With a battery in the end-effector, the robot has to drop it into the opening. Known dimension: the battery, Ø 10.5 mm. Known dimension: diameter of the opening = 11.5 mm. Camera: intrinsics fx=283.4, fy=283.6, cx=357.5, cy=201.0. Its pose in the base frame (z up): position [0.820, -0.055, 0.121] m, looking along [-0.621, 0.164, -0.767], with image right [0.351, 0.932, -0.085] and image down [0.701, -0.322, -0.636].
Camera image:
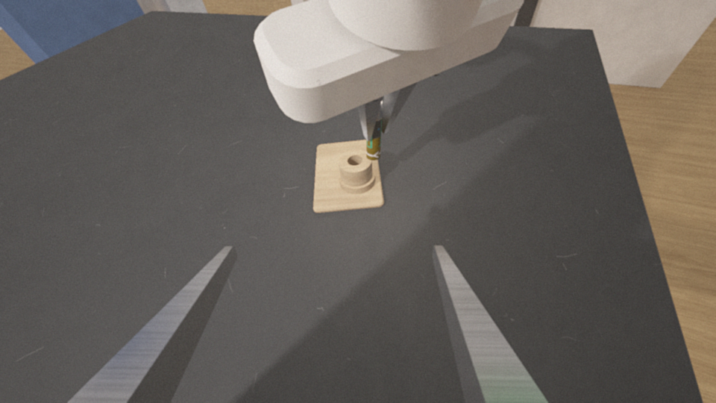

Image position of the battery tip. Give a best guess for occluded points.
(373,156)

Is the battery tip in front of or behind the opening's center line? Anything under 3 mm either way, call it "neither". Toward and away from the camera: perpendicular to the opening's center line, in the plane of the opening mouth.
neither

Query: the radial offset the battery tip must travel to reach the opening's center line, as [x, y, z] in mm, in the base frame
[-3.7, -13.5, 0.0]

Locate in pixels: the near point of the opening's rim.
(355,165)

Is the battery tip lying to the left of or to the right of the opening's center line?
Right

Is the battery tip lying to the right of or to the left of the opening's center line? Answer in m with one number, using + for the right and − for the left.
0.014

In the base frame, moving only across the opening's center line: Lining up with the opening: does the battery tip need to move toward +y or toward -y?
-y

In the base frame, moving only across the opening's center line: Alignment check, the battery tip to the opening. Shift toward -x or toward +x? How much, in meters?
0.004 m -x

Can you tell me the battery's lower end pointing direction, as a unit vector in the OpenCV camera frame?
[0.03, 0.66, 0.75]

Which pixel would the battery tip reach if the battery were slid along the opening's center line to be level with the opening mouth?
(373,158)

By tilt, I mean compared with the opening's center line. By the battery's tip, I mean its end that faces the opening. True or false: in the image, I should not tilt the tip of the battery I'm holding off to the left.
True

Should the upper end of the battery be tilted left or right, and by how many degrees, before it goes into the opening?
Left, 3 degrees

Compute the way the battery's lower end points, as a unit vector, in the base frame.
[0.00, -0.06, -1.00]

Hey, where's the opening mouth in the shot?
(354,160)

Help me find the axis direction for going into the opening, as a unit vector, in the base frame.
[0.00, 0.00, -1.00]

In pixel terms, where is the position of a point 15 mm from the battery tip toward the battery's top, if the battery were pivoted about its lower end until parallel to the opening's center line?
(372,140)
